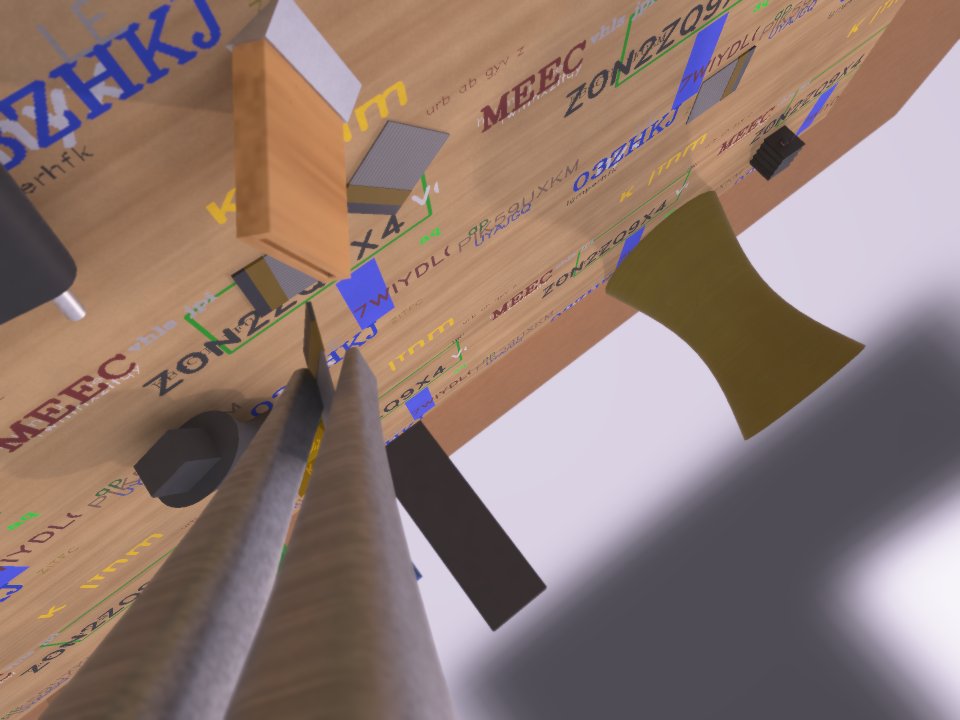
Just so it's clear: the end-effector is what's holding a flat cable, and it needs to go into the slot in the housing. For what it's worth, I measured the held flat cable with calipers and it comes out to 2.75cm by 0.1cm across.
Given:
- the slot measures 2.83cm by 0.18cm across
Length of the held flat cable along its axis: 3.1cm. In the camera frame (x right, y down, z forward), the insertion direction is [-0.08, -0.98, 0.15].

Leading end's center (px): (306, 328)
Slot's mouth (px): (299, 260)
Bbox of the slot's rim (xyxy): [256, 239, 335, 278]
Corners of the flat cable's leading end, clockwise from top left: (305, 302), (311, 301), (307, 350), (303, 351)
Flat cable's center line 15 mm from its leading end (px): (325, 396)
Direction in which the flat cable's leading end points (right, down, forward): [-0.31, -0.92, 0.24]
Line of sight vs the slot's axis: 72 deg
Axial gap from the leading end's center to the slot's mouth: 0.0135 m
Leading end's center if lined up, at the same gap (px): (302, 325)
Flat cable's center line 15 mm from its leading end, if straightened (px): (309, 401)
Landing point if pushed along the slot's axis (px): (304, 264)
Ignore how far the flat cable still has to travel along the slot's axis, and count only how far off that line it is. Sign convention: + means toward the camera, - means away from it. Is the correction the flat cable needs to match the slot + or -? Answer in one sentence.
The correction is +.
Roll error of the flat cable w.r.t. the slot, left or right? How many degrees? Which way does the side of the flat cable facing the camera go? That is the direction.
Right, 31 deg
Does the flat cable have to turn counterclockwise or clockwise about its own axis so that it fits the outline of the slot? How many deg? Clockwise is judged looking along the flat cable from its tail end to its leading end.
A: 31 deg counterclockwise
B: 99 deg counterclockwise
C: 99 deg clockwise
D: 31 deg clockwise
A
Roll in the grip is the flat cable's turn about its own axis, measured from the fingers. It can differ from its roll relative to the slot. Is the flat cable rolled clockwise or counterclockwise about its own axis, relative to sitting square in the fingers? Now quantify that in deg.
Clockwise, 31 deg
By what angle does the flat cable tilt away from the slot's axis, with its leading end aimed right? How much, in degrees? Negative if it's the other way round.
-12
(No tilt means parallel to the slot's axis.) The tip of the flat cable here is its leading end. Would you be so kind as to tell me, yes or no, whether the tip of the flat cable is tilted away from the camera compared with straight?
Yes
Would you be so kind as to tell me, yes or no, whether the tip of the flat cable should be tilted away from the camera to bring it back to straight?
No
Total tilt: 15 deg
